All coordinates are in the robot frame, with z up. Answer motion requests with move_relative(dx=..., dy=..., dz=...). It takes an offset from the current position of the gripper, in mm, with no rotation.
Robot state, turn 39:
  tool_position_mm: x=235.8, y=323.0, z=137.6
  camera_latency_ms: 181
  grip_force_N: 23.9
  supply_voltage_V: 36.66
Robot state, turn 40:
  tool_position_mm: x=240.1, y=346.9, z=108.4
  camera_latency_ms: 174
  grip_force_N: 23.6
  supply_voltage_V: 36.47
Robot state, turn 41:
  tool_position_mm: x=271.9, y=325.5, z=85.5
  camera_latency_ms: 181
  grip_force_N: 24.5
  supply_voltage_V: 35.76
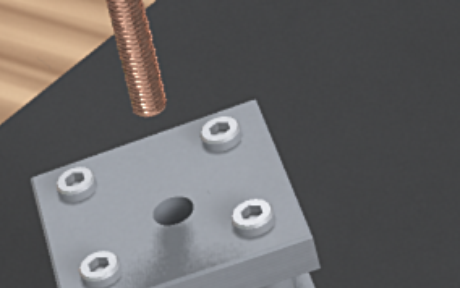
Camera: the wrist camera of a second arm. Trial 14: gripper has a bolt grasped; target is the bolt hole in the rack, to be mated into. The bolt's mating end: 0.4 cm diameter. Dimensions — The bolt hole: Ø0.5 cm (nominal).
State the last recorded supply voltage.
35.76 V
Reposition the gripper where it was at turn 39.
move_relative(dx=-36.1, dy=-2.5, dz=52.1)
